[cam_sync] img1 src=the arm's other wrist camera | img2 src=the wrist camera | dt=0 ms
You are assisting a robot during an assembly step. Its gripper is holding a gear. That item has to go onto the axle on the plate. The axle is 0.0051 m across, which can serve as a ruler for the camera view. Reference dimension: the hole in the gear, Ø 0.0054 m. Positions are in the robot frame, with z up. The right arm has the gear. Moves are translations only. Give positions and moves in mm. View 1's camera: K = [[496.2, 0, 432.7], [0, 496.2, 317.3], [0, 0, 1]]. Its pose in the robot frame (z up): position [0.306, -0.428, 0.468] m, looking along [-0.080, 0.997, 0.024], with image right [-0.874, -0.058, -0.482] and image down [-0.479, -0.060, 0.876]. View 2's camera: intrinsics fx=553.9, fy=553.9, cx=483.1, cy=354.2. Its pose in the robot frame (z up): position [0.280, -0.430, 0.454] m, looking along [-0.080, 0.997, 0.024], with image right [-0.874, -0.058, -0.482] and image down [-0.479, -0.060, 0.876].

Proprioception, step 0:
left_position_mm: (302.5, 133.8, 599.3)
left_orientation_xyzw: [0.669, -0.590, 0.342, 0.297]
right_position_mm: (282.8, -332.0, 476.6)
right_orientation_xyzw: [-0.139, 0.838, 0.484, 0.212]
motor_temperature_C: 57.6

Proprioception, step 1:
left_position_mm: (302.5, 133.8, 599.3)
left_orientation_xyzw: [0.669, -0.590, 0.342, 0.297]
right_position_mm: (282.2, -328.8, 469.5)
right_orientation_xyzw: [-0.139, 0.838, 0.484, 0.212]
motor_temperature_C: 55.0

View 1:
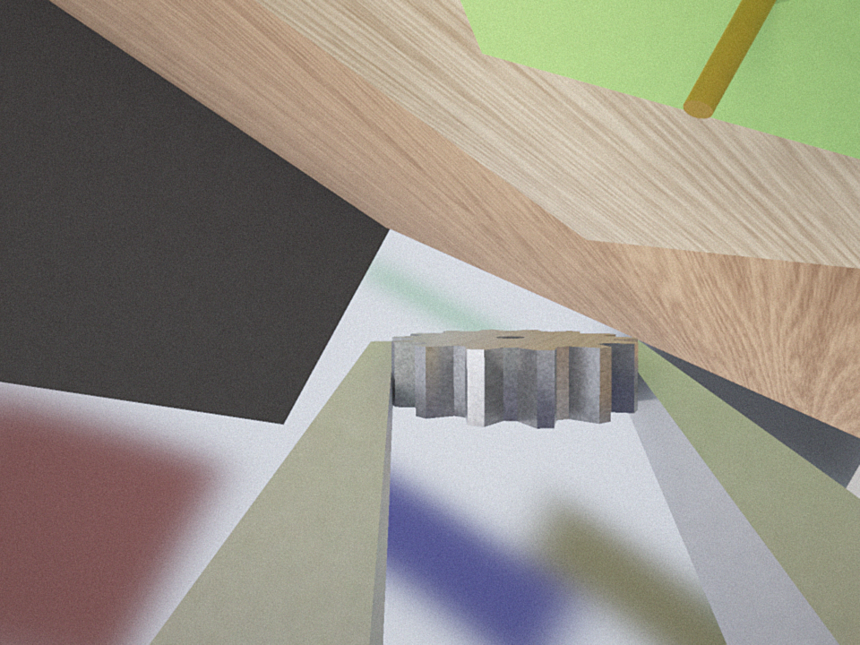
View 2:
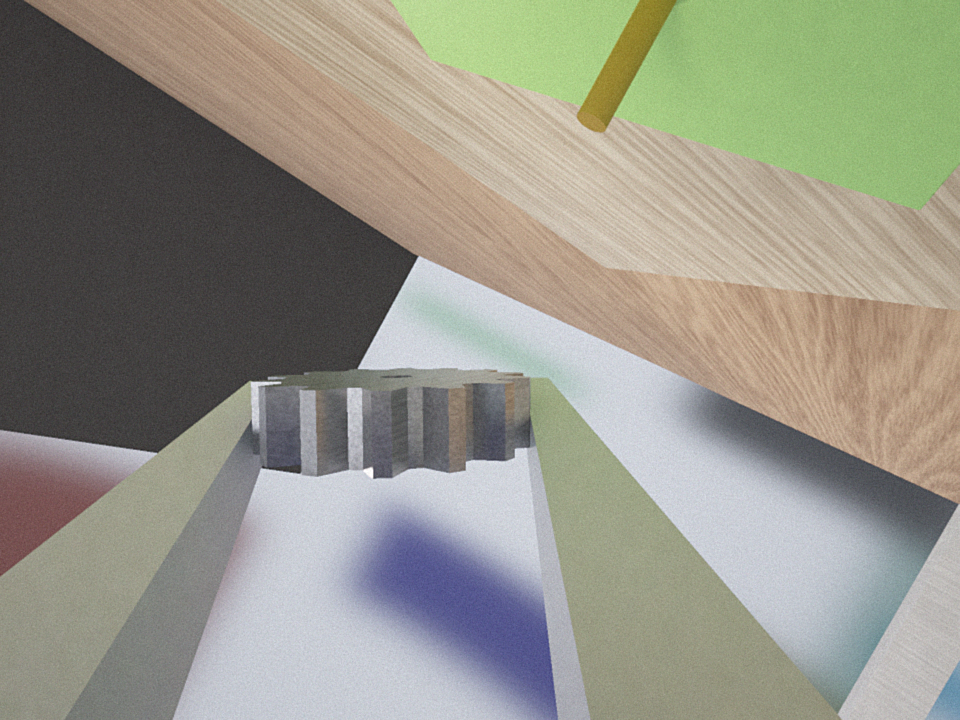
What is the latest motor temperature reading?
55.0 C
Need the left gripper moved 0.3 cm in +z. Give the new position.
(302.5, 133.8, 602.3)
